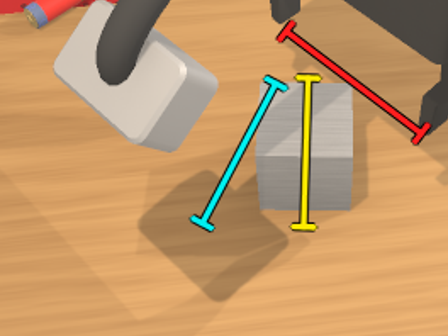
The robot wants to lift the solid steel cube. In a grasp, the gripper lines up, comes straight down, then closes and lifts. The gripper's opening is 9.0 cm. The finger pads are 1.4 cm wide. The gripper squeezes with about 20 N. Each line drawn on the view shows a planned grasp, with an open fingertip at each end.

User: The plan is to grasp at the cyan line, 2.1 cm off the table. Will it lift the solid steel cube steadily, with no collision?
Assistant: No
